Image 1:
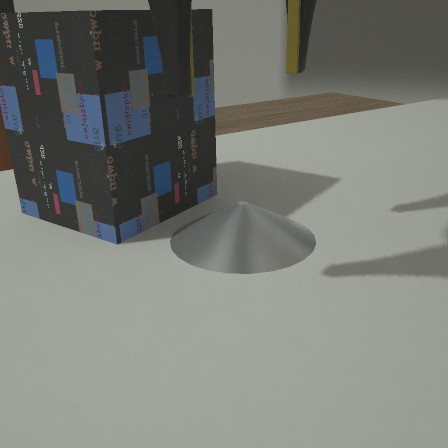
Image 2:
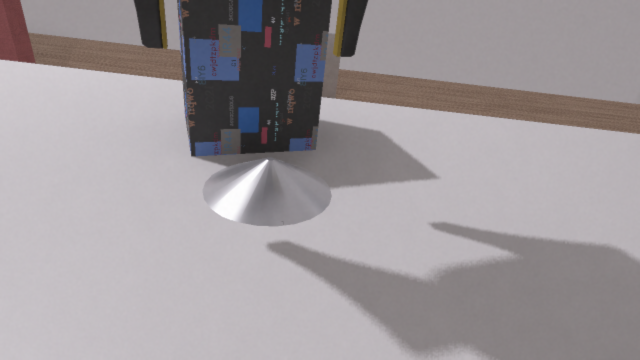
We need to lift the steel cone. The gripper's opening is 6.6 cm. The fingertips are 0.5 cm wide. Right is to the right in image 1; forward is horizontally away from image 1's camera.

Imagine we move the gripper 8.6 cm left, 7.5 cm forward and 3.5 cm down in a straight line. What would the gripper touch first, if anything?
The box
